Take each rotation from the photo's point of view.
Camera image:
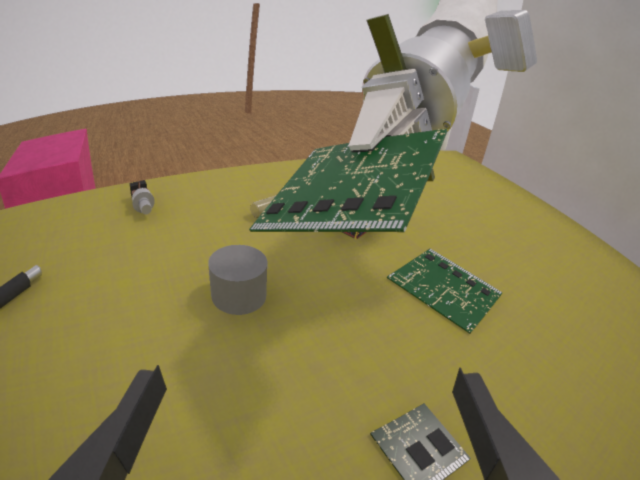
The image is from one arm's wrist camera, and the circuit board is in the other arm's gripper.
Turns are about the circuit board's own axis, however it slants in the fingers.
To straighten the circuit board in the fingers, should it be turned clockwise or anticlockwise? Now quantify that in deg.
Clockwise, 4°
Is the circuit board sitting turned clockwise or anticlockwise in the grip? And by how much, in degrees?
Anticlockwise, 4°
